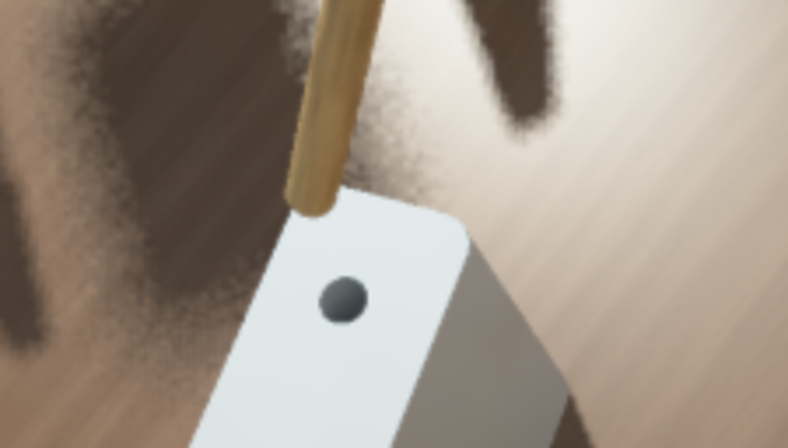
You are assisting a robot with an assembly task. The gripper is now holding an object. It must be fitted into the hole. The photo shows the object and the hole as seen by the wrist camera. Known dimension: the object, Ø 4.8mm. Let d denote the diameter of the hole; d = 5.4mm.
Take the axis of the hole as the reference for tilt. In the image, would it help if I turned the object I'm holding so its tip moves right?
Yes
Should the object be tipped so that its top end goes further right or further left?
left
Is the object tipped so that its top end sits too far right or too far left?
right
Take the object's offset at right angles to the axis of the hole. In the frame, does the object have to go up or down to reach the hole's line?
It has to go up in the frame.
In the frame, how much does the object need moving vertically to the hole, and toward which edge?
4.4 mm, toward the top edge
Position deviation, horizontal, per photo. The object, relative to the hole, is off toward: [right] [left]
Right
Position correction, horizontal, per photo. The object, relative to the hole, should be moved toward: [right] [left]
Left
